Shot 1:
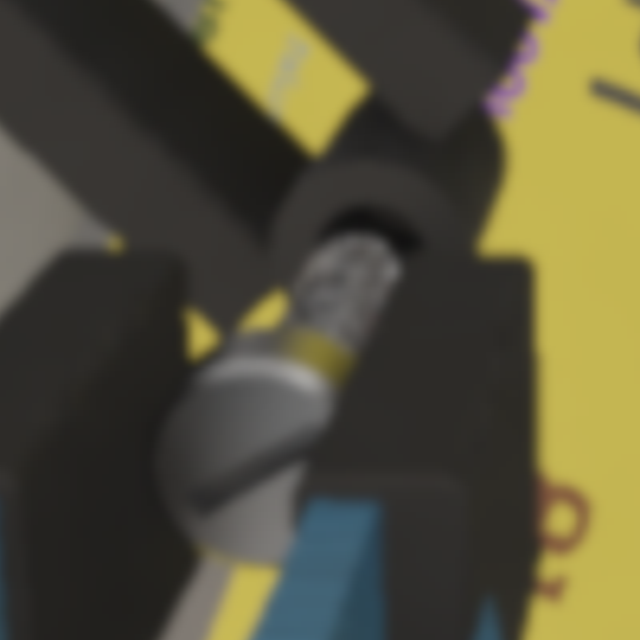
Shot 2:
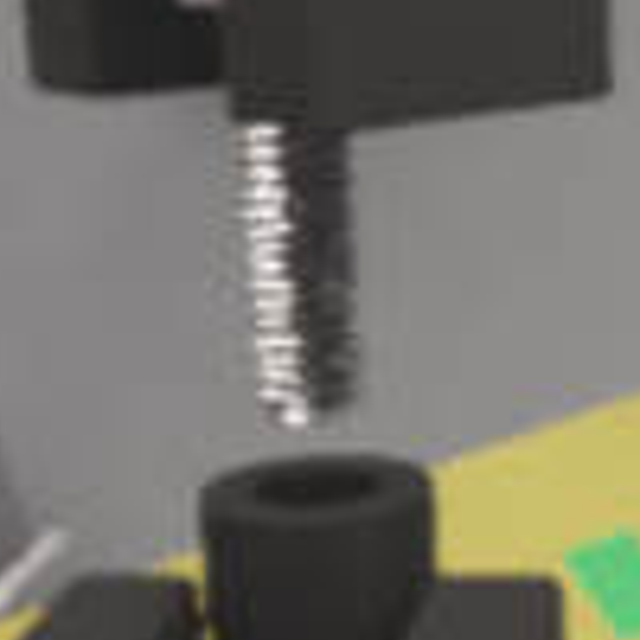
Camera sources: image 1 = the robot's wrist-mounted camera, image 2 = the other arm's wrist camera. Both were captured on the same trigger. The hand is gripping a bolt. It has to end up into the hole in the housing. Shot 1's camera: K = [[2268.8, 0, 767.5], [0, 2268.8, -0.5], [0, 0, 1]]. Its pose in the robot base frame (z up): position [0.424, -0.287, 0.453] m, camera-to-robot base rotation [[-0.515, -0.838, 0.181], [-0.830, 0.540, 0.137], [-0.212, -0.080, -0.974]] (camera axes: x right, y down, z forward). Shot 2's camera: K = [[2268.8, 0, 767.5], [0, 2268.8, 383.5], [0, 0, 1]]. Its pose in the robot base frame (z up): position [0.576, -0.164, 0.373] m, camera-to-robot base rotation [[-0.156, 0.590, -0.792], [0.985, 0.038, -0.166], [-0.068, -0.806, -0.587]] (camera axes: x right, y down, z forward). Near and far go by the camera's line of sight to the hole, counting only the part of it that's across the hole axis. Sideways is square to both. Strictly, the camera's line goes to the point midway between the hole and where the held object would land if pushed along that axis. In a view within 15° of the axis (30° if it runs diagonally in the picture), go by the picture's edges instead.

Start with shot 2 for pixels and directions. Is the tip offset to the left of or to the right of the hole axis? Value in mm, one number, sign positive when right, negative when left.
0.0

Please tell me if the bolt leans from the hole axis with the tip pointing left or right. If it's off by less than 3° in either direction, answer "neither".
neither

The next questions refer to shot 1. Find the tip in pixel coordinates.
(357, 280)

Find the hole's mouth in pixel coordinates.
(369, 256)

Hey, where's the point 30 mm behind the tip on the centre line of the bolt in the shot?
(275, 436)

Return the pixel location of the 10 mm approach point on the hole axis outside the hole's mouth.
(347, 299)

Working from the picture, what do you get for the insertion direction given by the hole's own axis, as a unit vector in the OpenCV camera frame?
[0.01, -0.23, 0.97]

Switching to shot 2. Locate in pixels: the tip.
(312, 409)

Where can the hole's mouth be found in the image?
(317, 487)

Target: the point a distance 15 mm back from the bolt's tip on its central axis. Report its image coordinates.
(300, 198)

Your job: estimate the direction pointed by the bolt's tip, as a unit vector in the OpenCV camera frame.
[0.01, 0.97, 0.26]

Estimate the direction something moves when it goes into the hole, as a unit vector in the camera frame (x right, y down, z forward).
[0.01, 0.97, 0.26]

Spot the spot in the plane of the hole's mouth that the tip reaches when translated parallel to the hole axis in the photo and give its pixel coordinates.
(317, 487)

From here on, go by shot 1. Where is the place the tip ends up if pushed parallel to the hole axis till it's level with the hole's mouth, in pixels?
(369, 256)
